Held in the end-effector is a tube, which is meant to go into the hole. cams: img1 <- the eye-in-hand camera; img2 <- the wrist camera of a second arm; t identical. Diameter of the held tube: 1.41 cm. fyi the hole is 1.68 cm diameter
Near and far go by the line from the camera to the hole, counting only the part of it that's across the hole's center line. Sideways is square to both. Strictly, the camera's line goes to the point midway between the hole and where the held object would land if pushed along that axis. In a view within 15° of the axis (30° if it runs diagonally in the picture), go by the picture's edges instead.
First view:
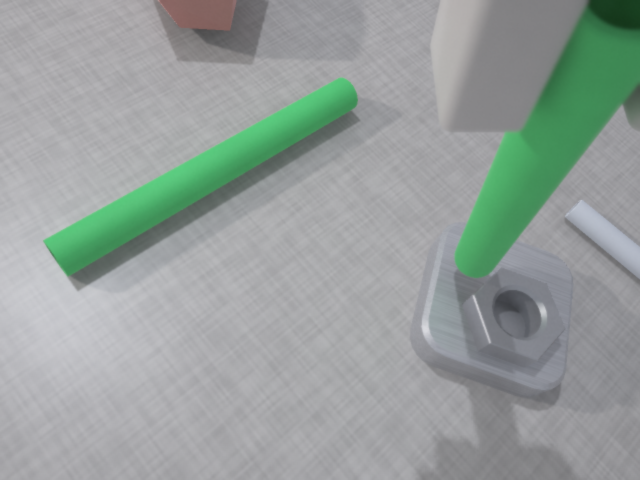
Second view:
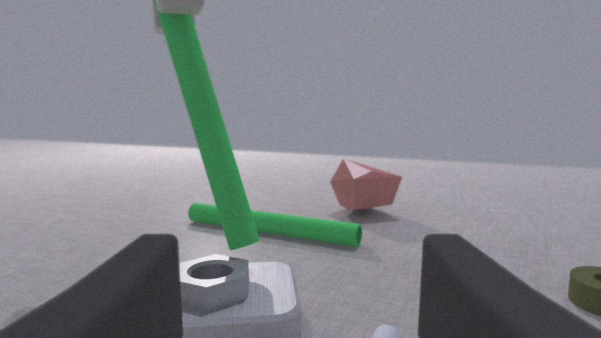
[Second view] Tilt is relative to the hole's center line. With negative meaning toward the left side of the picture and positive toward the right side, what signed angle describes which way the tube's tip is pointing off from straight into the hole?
+14°
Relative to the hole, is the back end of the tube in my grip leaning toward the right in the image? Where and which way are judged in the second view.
No
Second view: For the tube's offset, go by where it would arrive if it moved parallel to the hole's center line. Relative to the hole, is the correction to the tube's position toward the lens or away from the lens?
Toward the lens
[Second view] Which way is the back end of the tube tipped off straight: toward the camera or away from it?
The back end is tipped away from the camera.
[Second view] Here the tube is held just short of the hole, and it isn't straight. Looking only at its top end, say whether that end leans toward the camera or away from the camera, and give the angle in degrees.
Away from the camera, 15°
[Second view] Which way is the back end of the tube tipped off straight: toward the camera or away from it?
The back end is tipped away from the camera.
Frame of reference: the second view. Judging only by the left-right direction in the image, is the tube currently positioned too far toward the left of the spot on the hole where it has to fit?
No
